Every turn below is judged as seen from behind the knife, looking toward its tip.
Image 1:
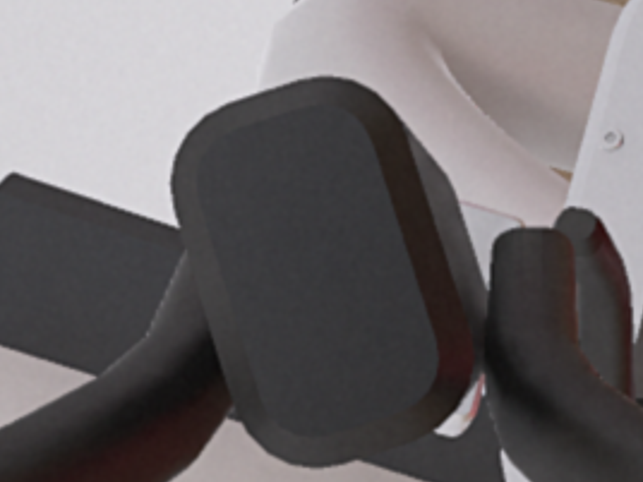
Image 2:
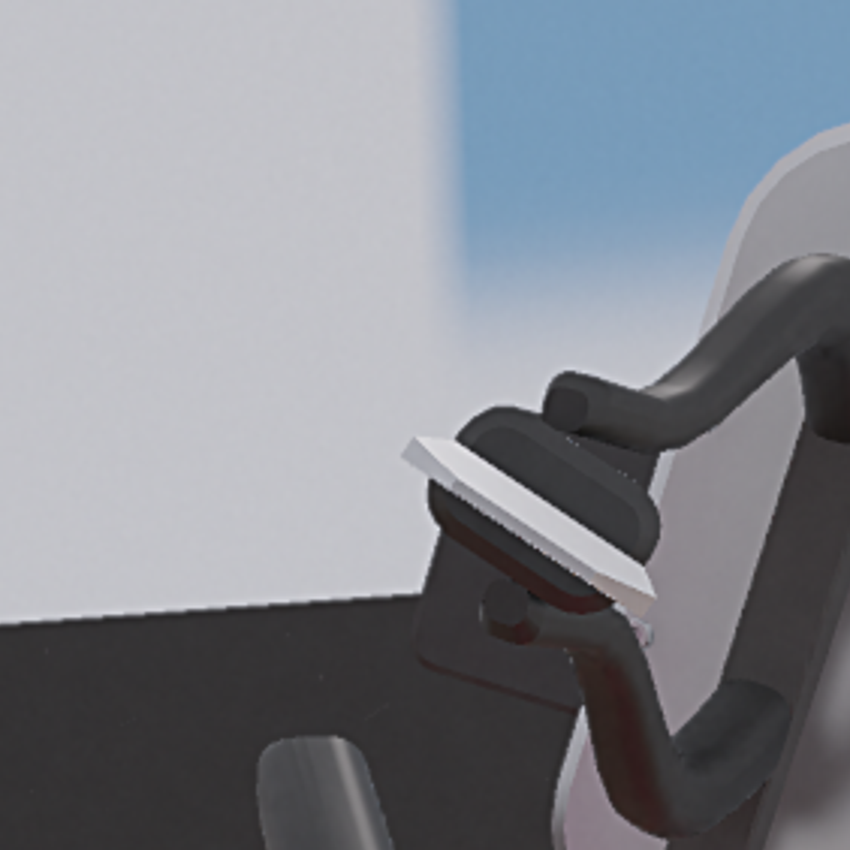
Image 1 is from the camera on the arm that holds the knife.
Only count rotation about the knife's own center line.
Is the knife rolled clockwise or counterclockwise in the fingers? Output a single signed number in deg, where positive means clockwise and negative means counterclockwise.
-18

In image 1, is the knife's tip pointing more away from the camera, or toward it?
Away
